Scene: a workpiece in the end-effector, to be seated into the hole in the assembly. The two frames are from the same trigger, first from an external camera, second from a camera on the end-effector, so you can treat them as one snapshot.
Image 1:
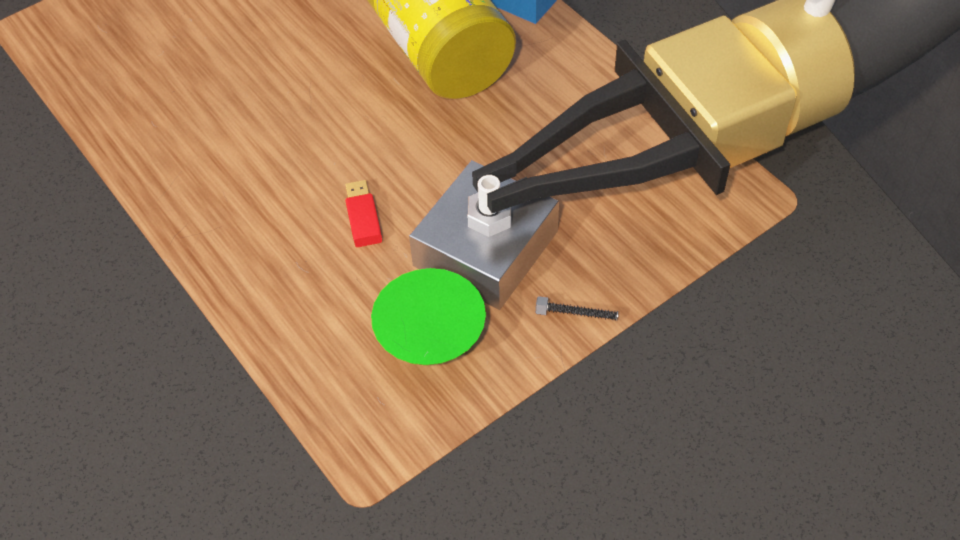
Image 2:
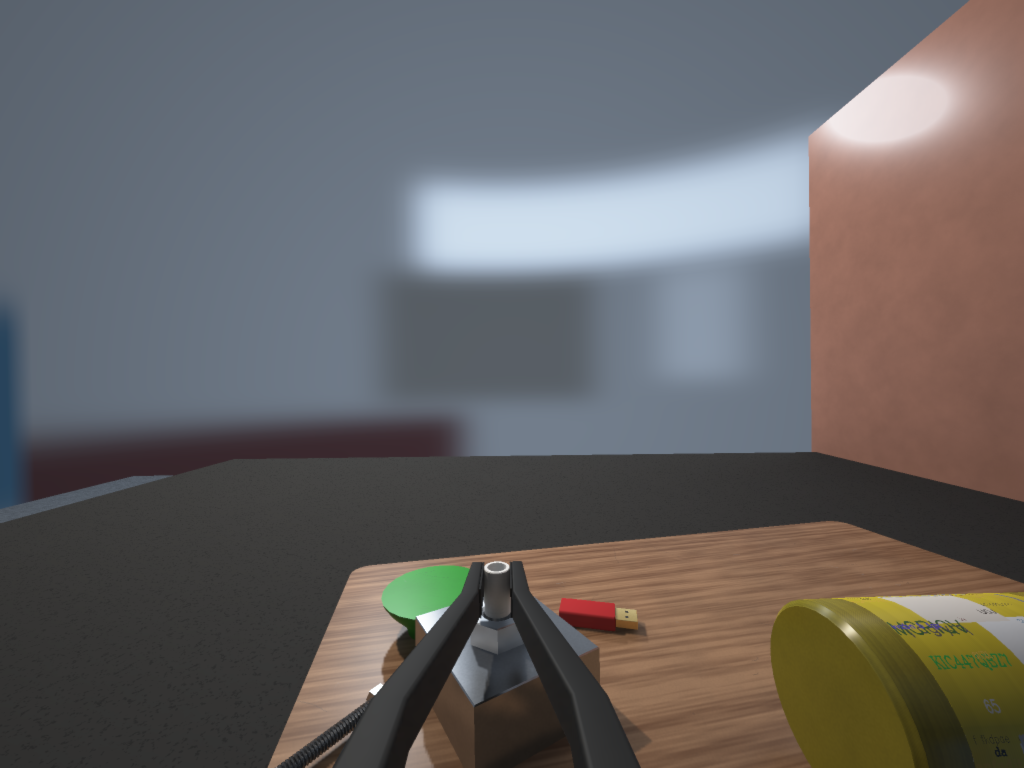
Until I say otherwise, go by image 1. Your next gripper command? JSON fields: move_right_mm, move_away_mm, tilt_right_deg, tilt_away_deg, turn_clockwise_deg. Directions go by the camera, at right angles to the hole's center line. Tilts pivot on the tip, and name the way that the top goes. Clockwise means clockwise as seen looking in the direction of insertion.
{"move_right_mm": -0.1, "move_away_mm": 0.1, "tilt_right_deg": 0, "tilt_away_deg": 0, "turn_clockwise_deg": 0}
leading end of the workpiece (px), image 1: (489, 206)
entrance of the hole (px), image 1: (489, 206)
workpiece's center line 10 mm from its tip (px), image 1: (489, 194)
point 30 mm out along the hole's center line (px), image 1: (488, 169)
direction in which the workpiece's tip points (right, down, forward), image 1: [0.02, 0.58, 0.81]
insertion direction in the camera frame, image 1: [0.02, 0.58, 0.81]
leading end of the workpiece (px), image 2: (497, 610)
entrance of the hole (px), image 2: (497, 611)
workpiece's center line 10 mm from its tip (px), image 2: (497, 587)
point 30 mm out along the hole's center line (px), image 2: (496, 542)
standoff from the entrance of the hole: 0 mm
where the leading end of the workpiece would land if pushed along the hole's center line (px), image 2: (497, 611)
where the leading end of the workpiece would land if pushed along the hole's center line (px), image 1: (489, 206)
